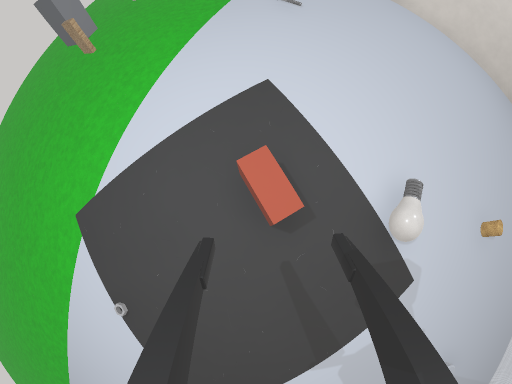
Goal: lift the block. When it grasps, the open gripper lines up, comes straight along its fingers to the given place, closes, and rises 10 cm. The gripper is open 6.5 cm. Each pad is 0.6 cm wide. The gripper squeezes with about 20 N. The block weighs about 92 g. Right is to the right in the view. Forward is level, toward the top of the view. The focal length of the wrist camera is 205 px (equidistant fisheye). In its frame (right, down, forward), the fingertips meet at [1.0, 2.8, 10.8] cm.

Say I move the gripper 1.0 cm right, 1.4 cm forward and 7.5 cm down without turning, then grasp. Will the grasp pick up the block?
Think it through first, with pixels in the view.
Open fingertips: [242, 224] and [312, 222]
Their height above the table: 4.2 cm
Way in: clear.
The fingers overlap it by 0.3 cm from their tips.
They meet a corner or a slope.
That's too steep for friction to hold.
Answer: No.
